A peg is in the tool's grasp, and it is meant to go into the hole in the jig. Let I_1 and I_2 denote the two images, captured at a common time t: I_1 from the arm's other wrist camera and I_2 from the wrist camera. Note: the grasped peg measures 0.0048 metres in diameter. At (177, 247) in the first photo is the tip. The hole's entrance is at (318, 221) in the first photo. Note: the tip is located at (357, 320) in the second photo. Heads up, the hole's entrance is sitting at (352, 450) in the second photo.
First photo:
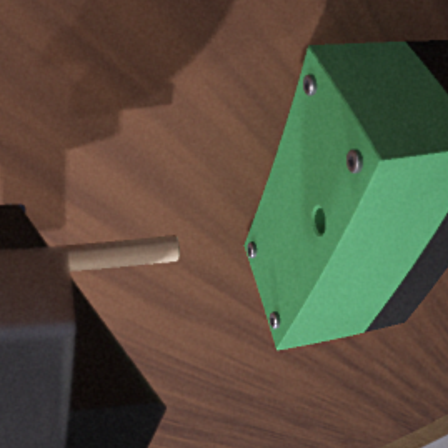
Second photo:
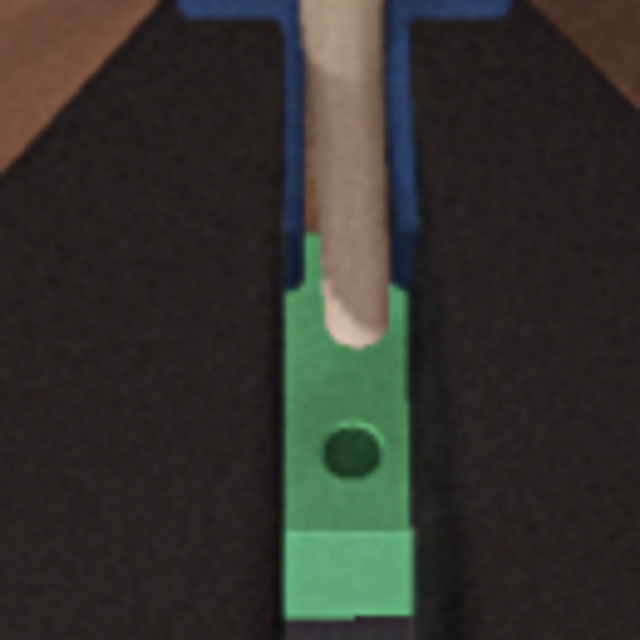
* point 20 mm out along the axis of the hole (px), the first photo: (226, 233)
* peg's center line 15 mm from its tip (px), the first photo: (96, 255)
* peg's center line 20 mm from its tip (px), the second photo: (350, 179)
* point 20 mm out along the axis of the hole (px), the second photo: (359, 356)
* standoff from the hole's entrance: 30.0 mm
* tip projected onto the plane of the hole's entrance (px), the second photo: (348, 468)
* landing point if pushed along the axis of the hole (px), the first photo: (321, 229)

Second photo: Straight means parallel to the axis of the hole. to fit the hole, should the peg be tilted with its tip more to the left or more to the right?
left

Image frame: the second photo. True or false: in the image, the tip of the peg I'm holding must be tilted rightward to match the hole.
False

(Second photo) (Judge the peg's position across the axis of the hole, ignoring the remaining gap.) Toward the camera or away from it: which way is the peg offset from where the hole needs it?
Toward

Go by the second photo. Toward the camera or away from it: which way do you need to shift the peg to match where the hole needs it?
Away

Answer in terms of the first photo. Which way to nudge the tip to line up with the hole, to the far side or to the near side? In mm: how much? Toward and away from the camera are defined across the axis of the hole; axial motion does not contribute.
0.7 mm to the far side

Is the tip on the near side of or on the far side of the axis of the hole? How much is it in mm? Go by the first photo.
0.7 mm to the near side
